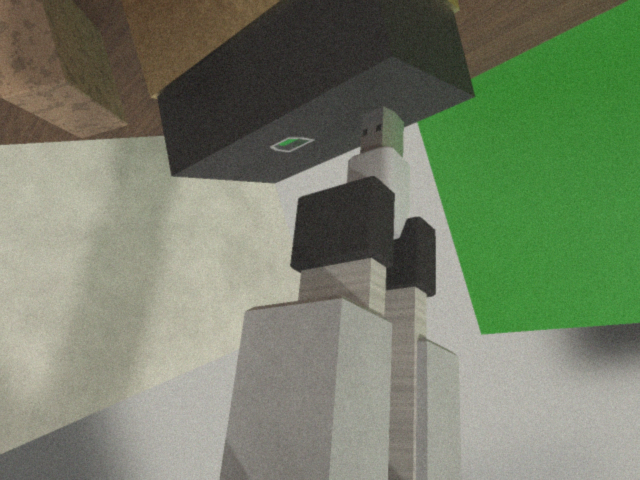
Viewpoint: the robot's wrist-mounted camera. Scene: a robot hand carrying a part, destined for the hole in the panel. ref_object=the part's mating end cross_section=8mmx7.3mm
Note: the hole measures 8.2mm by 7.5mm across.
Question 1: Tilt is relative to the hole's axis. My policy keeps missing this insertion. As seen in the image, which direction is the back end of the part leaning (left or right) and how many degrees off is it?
Left, 15 degrees
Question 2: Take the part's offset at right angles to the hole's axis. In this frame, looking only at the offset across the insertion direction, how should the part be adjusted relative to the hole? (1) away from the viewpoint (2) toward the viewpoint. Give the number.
1
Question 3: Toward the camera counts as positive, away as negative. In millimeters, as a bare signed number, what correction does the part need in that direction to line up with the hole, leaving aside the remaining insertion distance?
-18.4
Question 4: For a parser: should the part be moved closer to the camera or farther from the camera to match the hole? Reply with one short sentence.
It should be moved farther from the camera.
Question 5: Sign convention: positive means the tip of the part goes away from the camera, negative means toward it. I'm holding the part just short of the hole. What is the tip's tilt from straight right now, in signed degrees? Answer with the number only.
19
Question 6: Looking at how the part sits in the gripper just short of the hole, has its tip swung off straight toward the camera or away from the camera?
Its tip has swung 19° away from the camera.
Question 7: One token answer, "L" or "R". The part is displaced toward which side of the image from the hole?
R
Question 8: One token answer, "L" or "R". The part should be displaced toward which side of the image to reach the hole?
L
